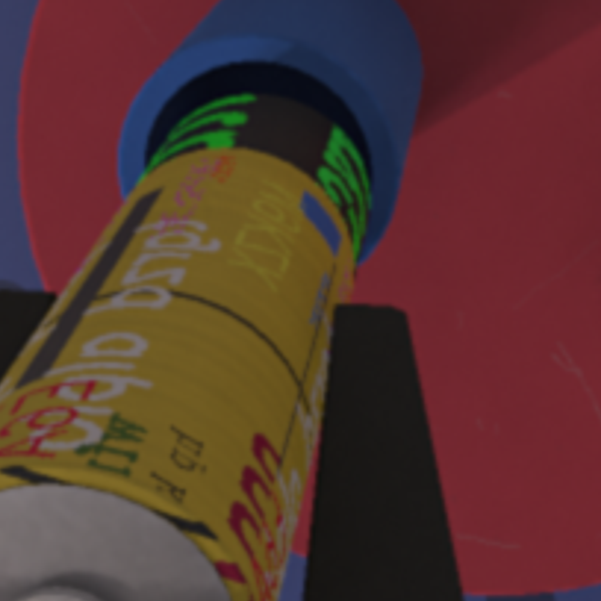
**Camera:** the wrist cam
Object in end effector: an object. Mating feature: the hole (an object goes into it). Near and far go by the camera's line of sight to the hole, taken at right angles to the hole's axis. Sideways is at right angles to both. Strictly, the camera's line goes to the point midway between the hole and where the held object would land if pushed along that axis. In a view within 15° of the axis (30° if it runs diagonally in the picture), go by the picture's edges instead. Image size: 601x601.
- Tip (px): (260, 199)
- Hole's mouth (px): (257, 171)
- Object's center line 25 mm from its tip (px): (214, 304)
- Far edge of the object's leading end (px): (215, 289)
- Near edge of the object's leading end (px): (307, 104)
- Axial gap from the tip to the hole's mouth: 2 mm
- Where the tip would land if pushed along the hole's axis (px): (263, 192)

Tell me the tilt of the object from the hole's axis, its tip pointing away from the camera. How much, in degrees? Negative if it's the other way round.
-1

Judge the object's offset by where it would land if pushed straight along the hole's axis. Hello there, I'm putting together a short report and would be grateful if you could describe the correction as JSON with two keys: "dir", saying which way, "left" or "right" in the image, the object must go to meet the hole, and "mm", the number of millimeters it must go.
{"dir": "left", "mm": 1}

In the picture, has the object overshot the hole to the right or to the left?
It has overshot to the right.

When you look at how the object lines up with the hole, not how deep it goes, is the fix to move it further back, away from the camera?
No

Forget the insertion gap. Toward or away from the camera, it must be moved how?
Toward the camera
